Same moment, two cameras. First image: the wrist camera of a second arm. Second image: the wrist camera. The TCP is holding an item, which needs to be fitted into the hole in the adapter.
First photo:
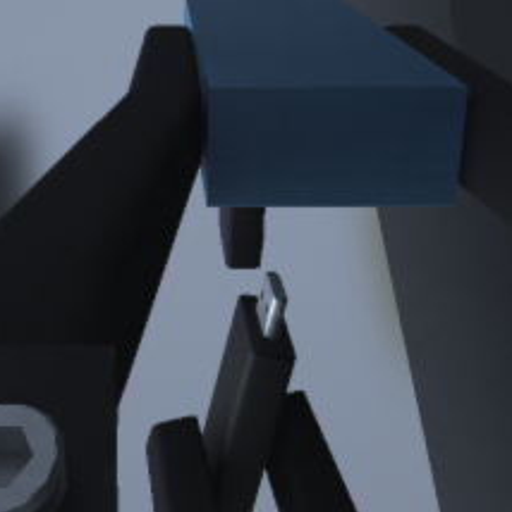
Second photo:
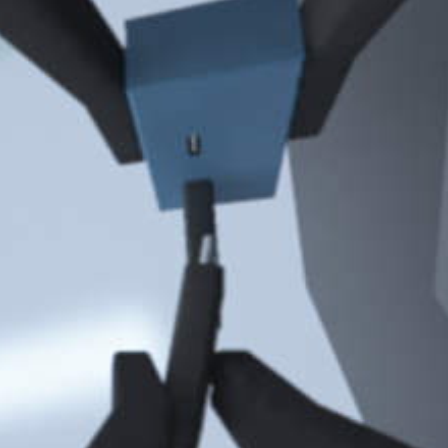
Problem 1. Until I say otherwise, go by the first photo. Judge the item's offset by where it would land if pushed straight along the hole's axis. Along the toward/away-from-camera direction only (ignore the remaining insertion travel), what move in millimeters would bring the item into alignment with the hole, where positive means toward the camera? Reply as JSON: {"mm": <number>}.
{"mm": -3.2}

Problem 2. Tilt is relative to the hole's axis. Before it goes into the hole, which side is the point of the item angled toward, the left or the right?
It's angled toward the right.

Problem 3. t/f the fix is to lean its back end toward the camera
false

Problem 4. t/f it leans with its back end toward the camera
true

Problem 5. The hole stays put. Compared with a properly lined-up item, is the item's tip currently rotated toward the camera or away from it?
The tip is rotated 5° away from the camera.

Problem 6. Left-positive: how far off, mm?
-2.9 mm

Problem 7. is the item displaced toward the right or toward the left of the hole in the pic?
toward the right

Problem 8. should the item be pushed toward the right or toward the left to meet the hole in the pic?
toward the left
